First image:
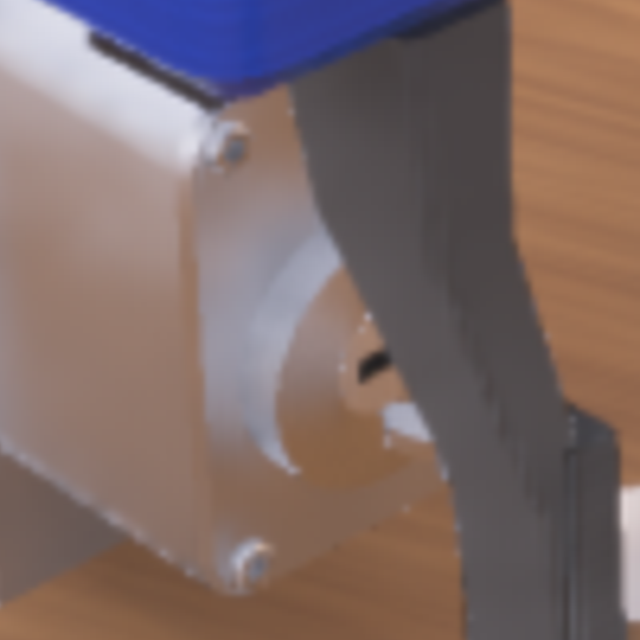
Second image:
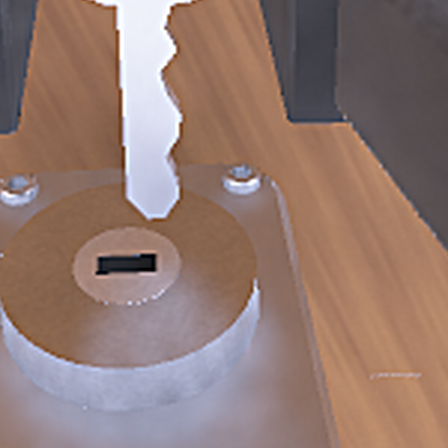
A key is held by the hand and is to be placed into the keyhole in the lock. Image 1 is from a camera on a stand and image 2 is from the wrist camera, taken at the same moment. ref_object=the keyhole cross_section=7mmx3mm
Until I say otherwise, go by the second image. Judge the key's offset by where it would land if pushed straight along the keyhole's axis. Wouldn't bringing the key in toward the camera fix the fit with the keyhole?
Yes
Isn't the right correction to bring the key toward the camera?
Yes
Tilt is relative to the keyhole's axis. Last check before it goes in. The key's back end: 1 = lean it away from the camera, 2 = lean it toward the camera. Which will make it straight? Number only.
1
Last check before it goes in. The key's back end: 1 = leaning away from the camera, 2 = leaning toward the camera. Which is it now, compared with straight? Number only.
2
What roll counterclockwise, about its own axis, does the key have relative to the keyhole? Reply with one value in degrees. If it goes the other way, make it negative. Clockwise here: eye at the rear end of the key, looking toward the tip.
0.0
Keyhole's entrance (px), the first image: (384, 359)
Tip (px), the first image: (389, 415)
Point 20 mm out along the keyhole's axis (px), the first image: (516, 441)
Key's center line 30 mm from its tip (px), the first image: (586, 529)
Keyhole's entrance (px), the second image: (126, 264)
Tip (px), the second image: (155, 211)
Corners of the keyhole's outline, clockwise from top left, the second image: (96, 256), (156, 253), (157, 272), (96, 274)
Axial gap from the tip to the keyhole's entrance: 4.9 mm
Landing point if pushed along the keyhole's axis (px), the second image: (158, 245)
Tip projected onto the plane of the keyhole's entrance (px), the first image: (358, 395)
